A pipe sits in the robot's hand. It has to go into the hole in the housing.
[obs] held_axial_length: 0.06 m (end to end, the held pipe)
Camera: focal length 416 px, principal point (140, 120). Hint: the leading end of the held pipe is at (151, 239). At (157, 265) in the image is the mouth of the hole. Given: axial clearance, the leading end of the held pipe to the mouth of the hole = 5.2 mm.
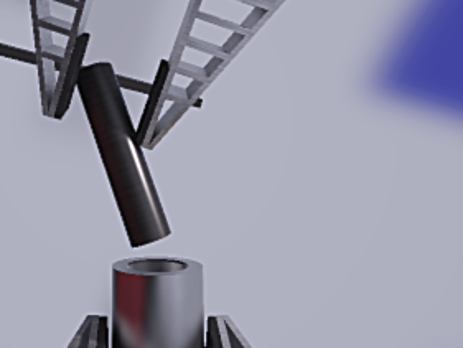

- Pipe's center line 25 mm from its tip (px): (125, 165)
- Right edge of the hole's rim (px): (186, 265)
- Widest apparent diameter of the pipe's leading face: 43 px
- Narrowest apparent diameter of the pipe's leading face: 6 px
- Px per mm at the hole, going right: 3.5
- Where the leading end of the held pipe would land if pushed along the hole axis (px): (151, 256)
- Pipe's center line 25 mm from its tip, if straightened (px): (151, 161)
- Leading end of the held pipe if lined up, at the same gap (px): (157, 246)
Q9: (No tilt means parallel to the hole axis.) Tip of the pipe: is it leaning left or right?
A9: Right.
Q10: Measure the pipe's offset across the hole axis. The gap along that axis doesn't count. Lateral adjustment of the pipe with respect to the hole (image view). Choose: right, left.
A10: Right
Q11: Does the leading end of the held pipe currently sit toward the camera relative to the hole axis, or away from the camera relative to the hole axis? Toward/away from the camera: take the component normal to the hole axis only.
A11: Away
